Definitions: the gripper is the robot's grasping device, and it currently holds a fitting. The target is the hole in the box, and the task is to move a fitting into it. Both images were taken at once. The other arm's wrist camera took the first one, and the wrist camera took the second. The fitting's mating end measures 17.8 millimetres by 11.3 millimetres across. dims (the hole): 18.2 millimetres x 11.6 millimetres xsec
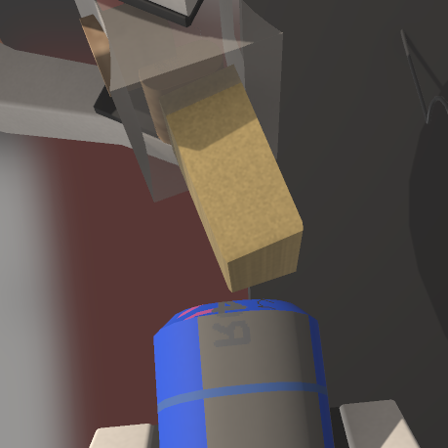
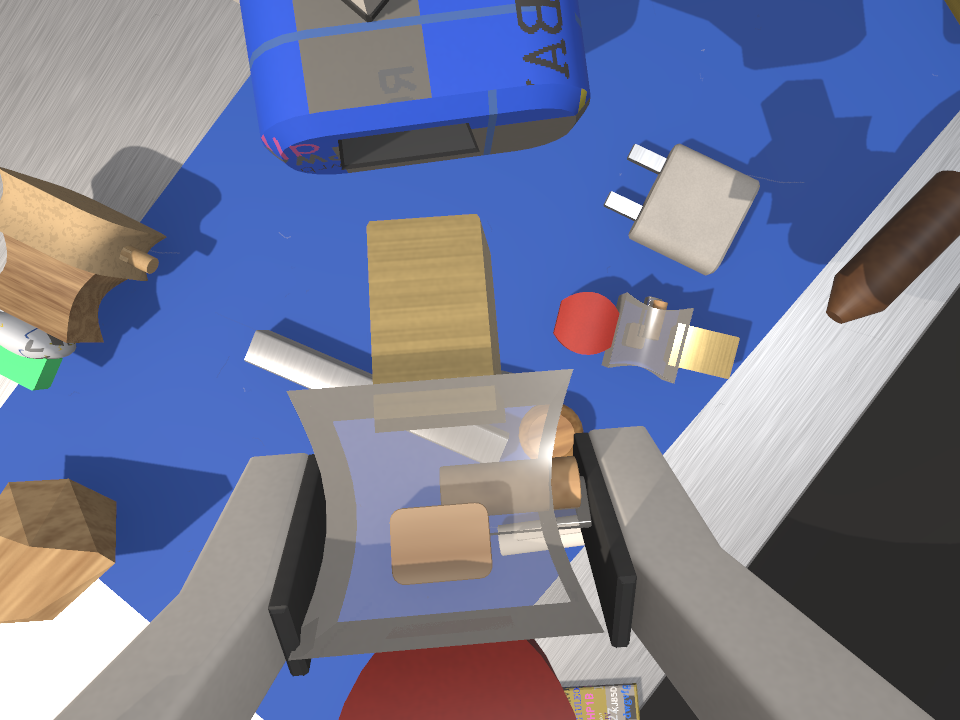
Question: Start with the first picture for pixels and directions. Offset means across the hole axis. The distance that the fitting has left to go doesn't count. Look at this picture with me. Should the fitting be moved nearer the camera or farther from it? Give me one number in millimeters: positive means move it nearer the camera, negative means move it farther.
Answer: +0.7 mm
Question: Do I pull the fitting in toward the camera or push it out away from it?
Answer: Pull it in toward the camera, 0.7 mm.
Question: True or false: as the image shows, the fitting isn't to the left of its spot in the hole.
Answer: True
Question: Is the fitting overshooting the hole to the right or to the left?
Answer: right
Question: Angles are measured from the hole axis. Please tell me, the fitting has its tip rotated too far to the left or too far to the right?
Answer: Too far to the right.
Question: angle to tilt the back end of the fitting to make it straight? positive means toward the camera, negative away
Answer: -4°
